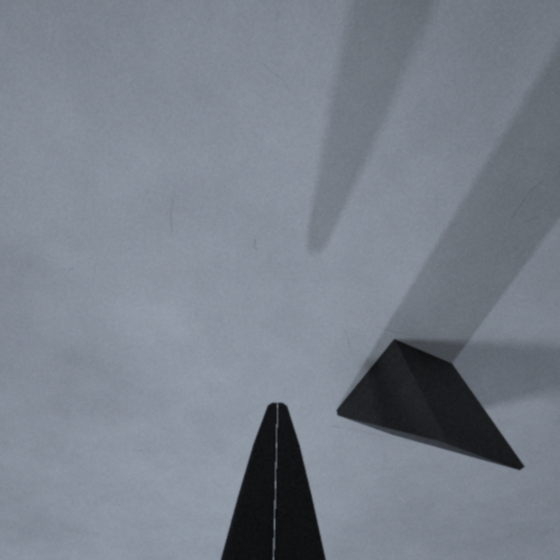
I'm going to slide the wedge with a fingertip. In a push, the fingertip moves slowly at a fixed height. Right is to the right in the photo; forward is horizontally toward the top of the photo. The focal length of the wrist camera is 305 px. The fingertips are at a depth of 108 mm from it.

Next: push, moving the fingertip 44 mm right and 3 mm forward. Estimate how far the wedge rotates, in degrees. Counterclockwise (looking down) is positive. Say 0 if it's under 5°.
-14

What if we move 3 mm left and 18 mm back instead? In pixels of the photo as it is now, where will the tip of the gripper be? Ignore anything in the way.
(270, 438)
